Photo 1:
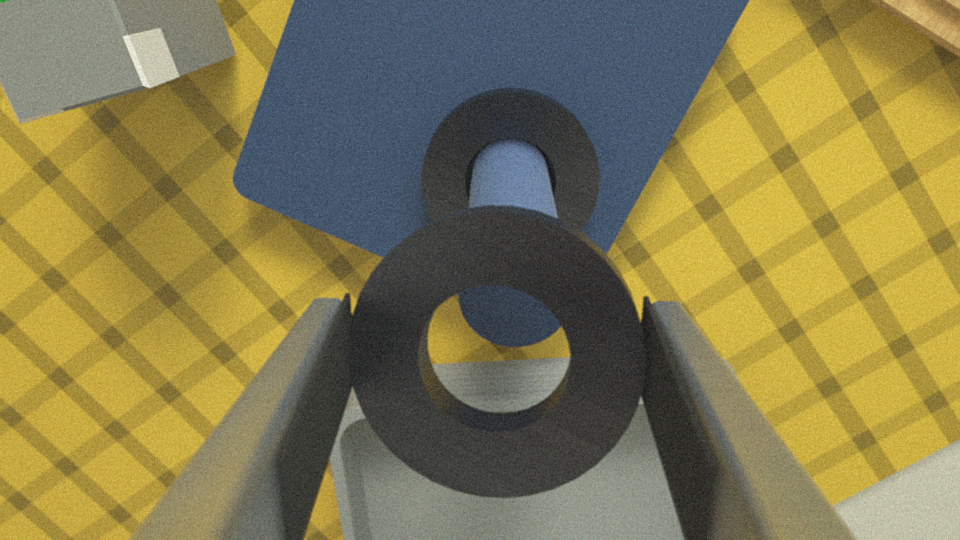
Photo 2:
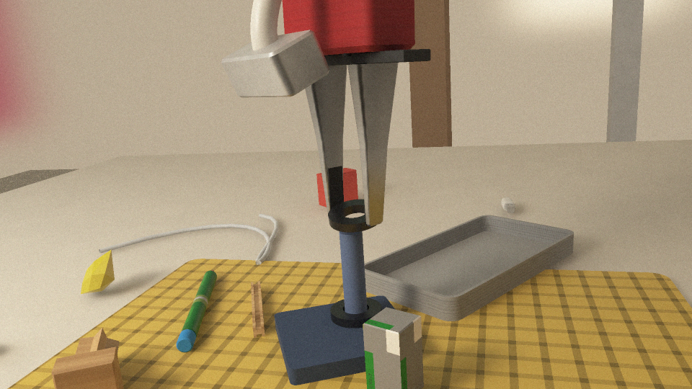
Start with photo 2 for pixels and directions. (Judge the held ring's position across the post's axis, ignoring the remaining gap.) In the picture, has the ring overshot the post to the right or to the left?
It has overshot to the right.
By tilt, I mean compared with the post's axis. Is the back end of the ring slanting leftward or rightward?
It slants leftward.
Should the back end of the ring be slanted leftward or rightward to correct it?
It should be slanted rightward.
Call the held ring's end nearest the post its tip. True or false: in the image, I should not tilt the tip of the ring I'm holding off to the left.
False
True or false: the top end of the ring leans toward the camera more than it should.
True
